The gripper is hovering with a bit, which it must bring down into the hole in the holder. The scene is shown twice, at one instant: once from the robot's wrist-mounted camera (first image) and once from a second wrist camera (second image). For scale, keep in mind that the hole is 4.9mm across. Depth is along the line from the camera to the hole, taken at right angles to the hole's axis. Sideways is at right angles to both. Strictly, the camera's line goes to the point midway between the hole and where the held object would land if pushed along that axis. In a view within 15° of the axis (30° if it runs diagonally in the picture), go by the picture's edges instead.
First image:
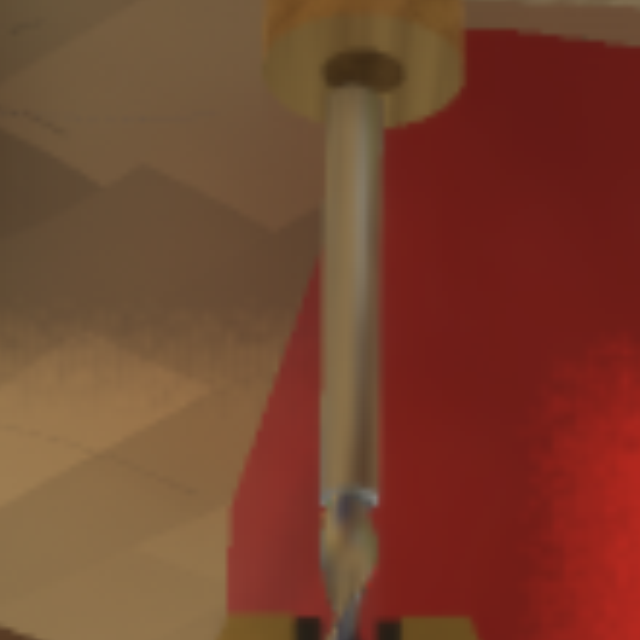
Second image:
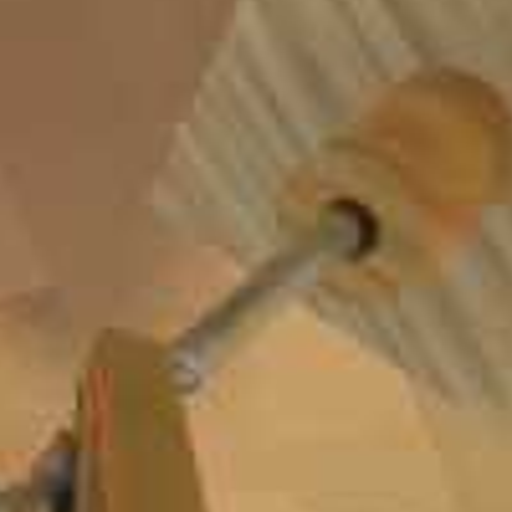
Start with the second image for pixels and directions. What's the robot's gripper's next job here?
It's lined up and straight, so slide it straight in.
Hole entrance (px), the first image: x=363, y=72
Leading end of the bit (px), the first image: x=354, y=96
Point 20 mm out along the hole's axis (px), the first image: x=359, y=372
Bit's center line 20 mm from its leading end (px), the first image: x=350, y=397
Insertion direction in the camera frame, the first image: [-0.01, -0.94, 0.35]
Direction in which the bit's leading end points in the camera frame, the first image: [-0.01, -0.94, 0.35]
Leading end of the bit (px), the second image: x=340, y=228
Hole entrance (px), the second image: x=349, y=229
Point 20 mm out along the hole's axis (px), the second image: x=230, y=333
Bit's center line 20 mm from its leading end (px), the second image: x=219, y=333
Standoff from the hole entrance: 1.5 mm
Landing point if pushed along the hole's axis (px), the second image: x=348, y=221
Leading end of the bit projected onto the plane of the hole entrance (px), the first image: x=354, y=75
